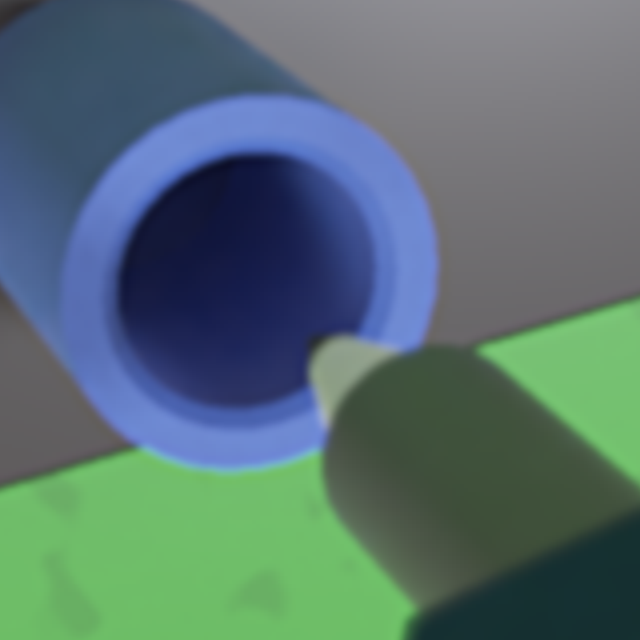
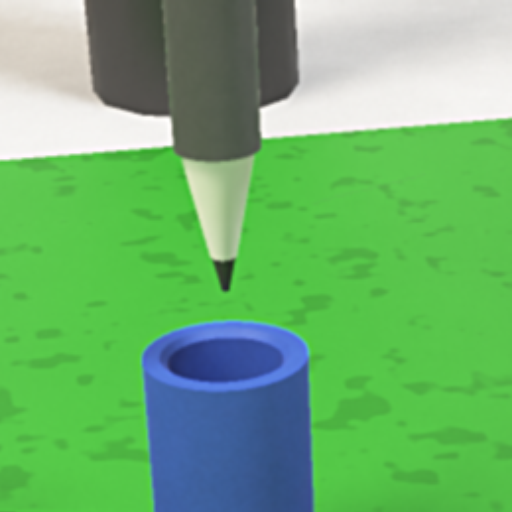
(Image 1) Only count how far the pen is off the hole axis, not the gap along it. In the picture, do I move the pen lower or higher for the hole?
Move it higher in the picture.
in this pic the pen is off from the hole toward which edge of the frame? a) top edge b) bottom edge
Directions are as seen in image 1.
b
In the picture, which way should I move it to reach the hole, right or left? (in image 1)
left
